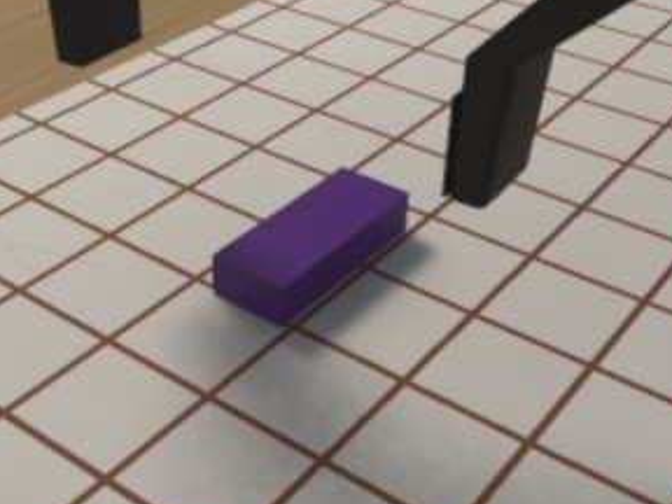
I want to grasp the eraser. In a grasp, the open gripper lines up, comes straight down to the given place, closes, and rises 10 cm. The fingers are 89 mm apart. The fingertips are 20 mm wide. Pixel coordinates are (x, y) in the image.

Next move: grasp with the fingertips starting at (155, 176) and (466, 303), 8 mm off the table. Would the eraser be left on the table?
No
